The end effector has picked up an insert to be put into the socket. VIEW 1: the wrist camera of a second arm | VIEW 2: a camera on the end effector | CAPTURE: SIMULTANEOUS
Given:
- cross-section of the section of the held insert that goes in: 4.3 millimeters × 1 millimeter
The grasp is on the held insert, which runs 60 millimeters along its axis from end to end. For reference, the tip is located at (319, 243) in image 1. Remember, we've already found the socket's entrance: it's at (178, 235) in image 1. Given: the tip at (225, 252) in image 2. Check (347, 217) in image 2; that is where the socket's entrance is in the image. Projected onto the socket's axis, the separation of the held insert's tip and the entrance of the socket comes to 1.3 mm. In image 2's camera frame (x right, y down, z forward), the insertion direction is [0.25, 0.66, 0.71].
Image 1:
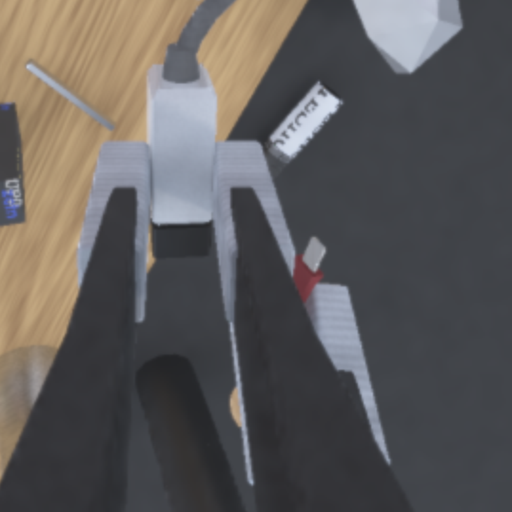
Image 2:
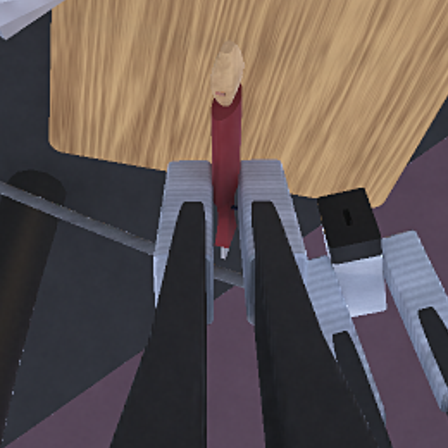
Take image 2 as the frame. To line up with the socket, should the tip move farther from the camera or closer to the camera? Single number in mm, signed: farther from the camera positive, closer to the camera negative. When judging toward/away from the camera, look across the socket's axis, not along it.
+1.7
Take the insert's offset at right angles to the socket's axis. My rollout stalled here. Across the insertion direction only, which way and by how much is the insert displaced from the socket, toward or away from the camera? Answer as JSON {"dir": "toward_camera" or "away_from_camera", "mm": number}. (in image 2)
{"dir": "toward_camera", "mm": 1.7}
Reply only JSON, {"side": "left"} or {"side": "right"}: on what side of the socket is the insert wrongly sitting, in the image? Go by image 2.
{"side": "left"}
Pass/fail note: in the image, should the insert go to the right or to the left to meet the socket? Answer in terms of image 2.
To the right
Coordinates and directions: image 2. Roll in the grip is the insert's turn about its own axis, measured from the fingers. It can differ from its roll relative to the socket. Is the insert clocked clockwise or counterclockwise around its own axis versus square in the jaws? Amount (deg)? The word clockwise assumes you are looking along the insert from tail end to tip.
Can't tell exactly from this view: probably between 30 degrees clockwise and 3 degrees clockwise. A closer look or another angle would help.
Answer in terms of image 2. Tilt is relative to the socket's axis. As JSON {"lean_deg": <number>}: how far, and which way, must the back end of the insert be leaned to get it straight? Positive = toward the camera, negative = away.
{"lean_deg": 2}
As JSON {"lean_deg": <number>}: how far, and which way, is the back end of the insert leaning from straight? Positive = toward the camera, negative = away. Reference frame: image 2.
{"lean_deg": -2}
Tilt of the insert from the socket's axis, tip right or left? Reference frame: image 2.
Left
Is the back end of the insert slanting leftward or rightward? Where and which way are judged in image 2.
It slants rightward.
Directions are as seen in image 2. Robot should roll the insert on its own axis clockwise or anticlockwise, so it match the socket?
anticlockwise
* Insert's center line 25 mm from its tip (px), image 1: (282, 324)
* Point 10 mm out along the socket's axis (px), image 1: (177, 271)
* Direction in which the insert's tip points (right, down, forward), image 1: [0.25, -0.86, -0.45]
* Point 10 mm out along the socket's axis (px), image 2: (344, 192)
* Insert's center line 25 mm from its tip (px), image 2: (226, 181)
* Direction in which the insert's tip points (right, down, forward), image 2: [0.02, 0.74, 0.68]
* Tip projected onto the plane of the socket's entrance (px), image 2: (226, 254)
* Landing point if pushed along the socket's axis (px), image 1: (319, 238)
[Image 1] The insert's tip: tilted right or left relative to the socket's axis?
Right
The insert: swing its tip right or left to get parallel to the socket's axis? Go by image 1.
Left
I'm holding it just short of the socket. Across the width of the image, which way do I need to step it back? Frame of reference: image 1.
To the left.
